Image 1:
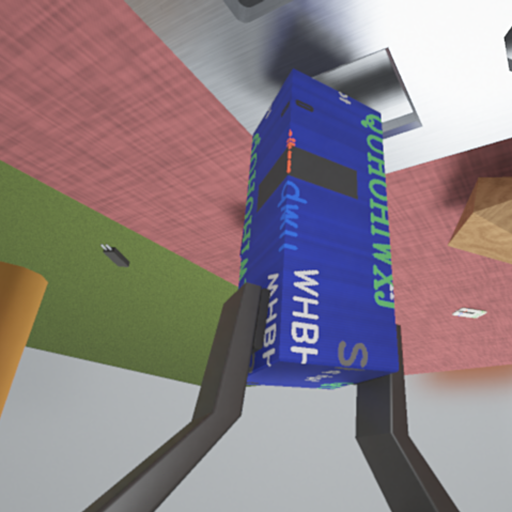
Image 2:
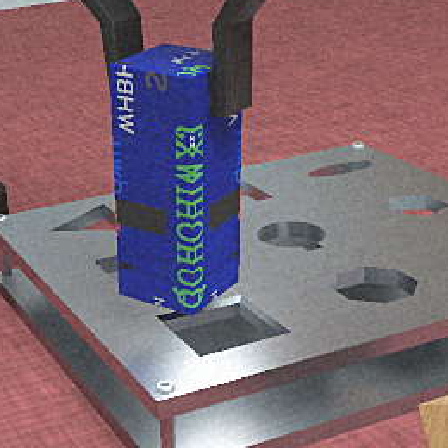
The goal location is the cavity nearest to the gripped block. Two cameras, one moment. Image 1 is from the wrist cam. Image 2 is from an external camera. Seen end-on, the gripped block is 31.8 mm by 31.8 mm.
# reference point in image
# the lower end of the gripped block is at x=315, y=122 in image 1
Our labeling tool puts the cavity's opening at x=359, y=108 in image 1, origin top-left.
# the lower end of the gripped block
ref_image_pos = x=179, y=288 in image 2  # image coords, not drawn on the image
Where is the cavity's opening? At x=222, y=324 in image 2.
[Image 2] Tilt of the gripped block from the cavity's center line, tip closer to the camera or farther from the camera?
Farther
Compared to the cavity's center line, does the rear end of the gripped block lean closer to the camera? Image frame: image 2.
Yes
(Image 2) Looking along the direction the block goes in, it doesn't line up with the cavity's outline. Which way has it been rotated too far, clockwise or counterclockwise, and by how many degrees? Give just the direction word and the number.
counterclockwise 31
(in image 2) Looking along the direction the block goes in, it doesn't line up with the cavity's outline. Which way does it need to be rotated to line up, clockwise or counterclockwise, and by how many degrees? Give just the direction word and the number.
clockwise 31
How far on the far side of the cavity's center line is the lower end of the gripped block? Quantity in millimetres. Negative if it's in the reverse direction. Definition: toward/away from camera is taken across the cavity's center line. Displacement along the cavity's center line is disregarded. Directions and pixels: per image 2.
5.0
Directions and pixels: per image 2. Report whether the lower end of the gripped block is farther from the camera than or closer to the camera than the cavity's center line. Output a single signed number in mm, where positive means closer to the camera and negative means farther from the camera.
-5.0
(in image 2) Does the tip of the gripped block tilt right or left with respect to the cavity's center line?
Left
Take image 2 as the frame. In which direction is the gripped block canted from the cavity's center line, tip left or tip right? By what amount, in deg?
2° left
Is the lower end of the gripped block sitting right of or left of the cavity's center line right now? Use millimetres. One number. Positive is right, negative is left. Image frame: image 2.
-15.1
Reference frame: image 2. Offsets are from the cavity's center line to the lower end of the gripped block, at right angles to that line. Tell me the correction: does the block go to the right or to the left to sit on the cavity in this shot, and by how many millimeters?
To the right, 15.1 millimeters
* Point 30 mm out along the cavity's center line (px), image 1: x=359, y=173
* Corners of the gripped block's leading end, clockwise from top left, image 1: x=293, y=69, x=378, y=112, x=331, y=162, x=254, y=132
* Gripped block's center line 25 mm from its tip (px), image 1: x=314, y=183
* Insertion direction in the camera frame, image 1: [0.00, -0.90, 0.44]
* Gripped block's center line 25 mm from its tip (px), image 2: x=178, y=225
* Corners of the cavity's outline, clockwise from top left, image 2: x=162, y=317, x=239, y=297, x=283, y=331, x=202, y=353
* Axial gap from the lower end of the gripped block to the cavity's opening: 12.7 mm
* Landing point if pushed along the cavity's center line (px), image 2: x=180, y=319
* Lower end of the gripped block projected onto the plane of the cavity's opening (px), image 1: x=317, y=95
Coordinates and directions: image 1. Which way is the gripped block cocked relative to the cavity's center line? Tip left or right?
Left
